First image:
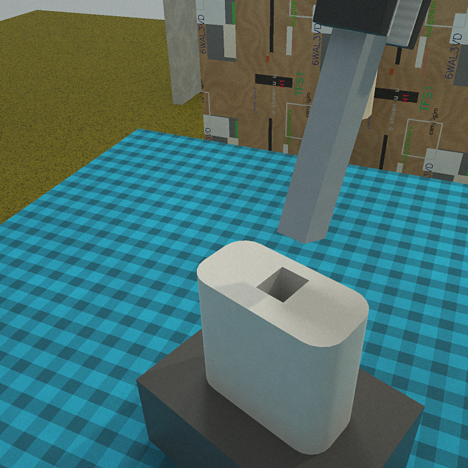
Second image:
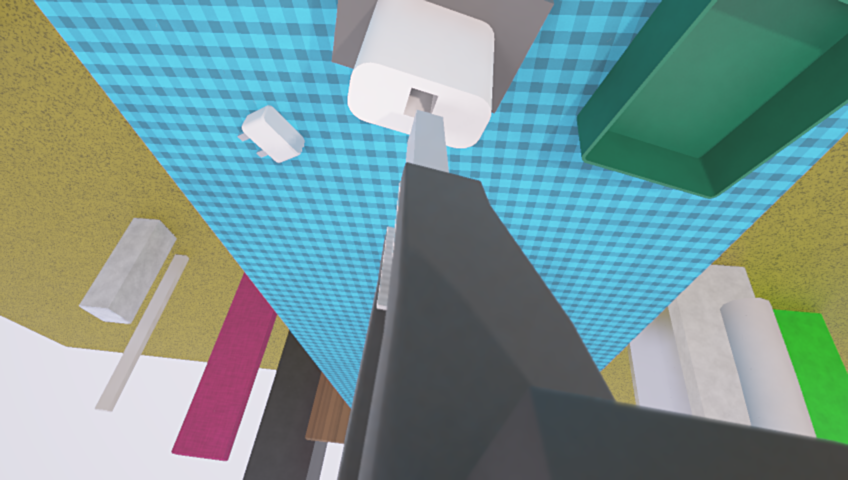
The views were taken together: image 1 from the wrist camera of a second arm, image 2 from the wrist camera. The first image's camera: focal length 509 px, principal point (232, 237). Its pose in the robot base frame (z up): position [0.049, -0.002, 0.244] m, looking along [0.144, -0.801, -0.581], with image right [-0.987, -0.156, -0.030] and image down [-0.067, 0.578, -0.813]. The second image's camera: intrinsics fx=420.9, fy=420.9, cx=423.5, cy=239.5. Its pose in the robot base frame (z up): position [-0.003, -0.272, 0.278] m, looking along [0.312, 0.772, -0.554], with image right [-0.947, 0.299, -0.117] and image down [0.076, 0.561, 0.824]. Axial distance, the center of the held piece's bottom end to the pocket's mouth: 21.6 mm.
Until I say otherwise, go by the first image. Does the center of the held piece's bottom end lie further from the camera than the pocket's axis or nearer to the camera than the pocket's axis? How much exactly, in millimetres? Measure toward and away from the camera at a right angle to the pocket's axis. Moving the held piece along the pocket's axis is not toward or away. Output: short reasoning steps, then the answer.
The first image: tip at (301, 235), pocket at (282, 283)
The second image: tip at (425, 129), pocket at (420, 105)
Let g be the gap along the axis, d the offset away from the first image's camera, and s the offset to the right in the first image
s ≈ 6.0 mm
In the first image it looks 18.1 mm out along the axis: 0.76 g + 0.65 d - 0.01 s = 18.1
In the second image it looks 9.6 mm out along the axis: 0.63 g - 0.68 d - 0.37 s = 9.6
Solving: g = 21.6 mm, d = 2.7 mm
So: 2.7 mm further

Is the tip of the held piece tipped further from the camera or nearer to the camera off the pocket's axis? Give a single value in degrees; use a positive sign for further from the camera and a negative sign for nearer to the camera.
-18

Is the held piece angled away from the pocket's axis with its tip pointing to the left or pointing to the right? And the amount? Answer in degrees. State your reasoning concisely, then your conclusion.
Tip at (301, 235)
50 mm back along its center line: (341, 98)
If it were straight, that would be at (309, 104)
The difference has a component of 34.2 px to the right
At about 3.14 px/mm, that's 34.2 / 3.14 = 10.9 mm
Its back end leans asin(10.9 / 50) = 13° that way, so its tip points to the left
So: 13° left
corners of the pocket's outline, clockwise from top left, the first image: (255, 287), (282, 266), (309, 280), (283, 302)
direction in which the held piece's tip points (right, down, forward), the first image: [-0.23, 0.92, 0.32]
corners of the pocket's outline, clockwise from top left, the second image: (411, 87), (438, 95), (428, 122), (402, 114)
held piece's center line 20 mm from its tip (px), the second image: (425, 147)
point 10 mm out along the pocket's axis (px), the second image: (417, 119)
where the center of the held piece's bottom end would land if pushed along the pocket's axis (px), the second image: (430, 98)
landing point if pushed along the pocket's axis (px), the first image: (298, 280)

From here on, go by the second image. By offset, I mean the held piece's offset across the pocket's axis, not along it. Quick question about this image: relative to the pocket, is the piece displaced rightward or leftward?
It's displaced rightward.
